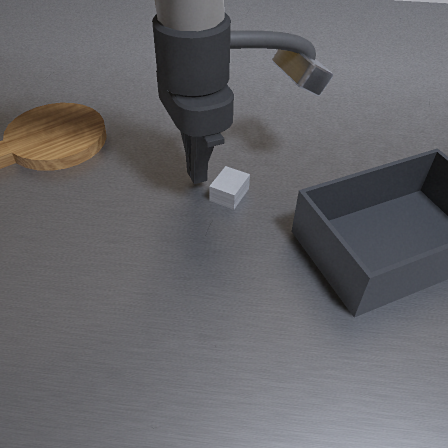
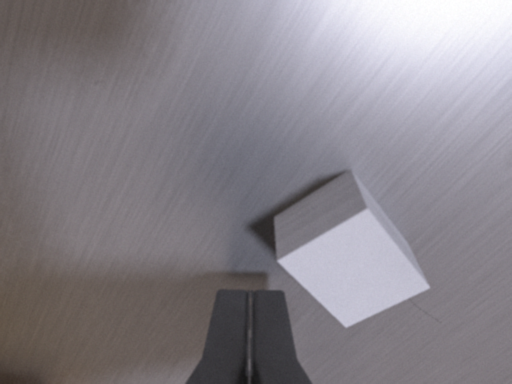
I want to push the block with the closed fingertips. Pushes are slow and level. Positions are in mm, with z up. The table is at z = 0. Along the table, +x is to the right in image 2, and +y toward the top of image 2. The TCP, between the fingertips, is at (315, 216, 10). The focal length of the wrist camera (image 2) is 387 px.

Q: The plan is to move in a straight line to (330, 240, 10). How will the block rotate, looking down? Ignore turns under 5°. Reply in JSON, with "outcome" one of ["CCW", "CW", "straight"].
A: {"outcome": "CW"}

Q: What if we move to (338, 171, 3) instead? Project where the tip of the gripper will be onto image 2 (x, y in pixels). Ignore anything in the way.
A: (309, 369)

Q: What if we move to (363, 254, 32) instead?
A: (468, 263)
